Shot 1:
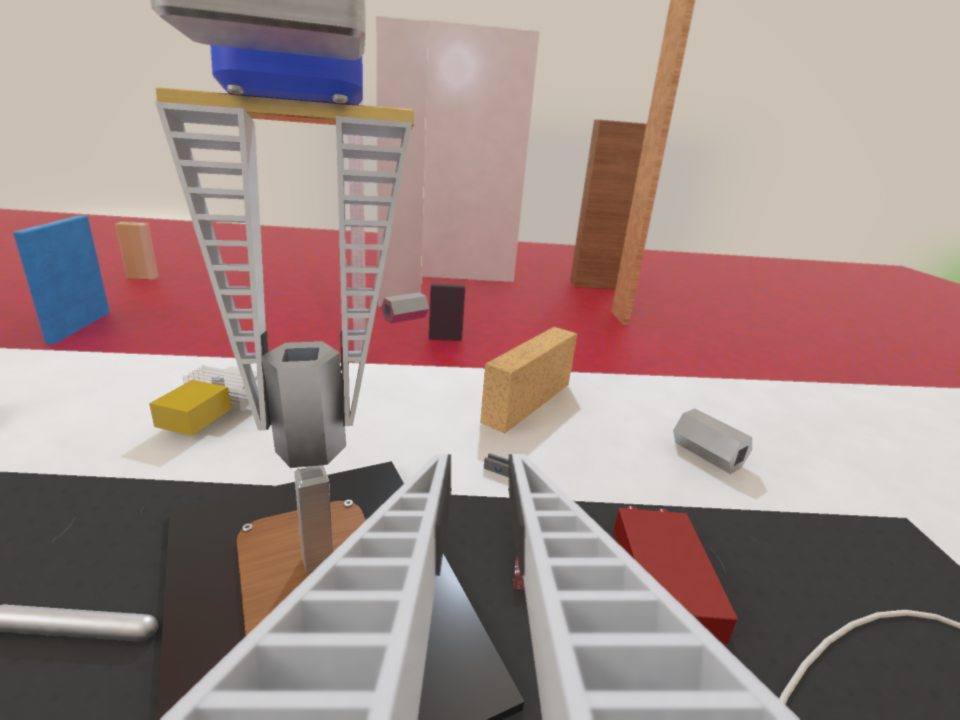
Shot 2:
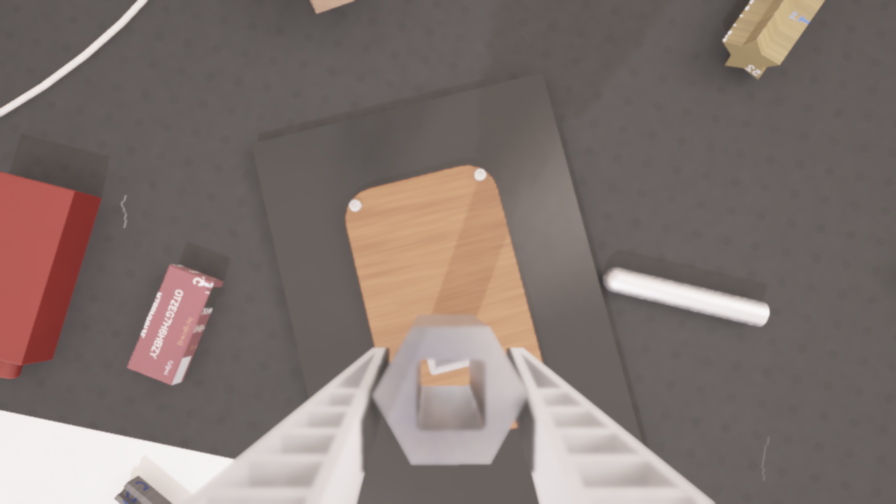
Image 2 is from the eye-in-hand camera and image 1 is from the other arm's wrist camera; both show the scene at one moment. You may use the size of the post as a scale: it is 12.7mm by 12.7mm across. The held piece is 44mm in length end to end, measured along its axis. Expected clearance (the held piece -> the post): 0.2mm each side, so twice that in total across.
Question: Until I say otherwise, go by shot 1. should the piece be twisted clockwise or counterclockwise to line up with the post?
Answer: counterclockwise

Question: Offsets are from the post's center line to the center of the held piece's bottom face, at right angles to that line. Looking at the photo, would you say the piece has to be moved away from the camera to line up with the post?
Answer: No

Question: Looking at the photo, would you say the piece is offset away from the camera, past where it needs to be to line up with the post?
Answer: Yes

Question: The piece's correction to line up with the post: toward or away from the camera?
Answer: Toward

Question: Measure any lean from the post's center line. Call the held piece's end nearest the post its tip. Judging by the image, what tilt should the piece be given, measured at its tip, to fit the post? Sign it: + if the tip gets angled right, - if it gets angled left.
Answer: -1.7°

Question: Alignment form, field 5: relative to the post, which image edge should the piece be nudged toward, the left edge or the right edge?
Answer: Left edge

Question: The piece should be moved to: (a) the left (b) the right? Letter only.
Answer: a

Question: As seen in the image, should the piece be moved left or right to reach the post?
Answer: Left
